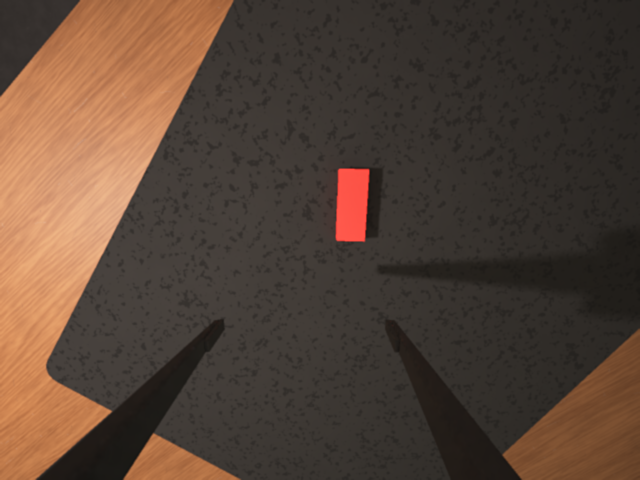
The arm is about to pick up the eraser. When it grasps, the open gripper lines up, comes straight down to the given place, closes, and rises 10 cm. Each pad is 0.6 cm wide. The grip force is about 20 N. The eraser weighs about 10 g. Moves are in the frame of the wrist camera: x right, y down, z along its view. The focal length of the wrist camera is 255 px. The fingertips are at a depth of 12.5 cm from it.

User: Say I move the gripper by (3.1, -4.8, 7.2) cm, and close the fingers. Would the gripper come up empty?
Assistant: No

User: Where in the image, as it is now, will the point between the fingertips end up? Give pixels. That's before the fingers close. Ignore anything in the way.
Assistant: (349, 231)

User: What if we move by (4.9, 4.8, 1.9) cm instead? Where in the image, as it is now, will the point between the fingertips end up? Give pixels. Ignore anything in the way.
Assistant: (392, 398)

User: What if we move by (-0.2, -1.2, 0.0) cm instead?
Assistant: (299, 299)
